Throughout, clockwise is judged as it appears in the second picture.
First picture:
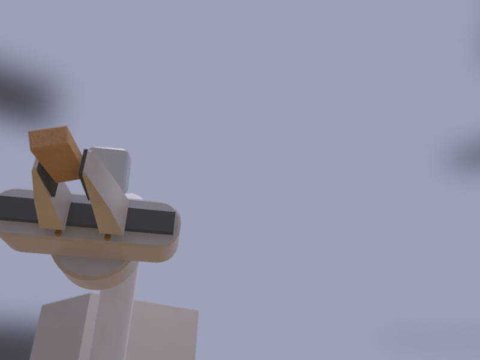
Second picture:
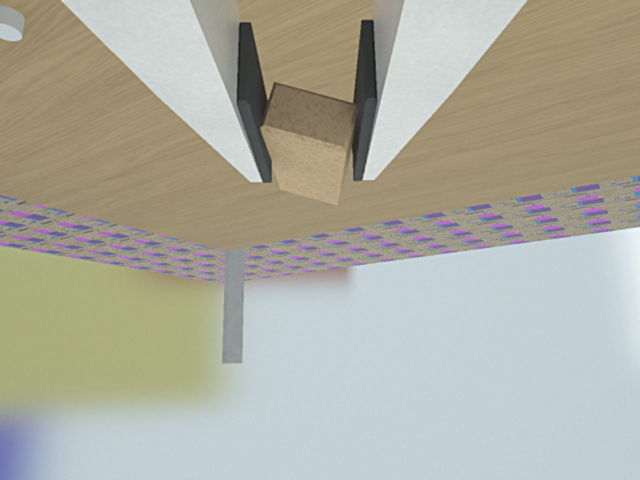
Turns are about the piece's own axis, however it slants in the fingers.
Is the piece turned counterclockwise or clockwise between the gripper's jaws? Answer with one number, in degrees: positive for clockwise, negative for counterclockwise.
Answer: 17

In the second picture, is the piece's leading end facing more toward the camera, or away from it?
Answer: Away

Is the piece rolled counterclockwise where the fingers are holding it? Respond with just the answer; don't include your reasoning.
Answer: No
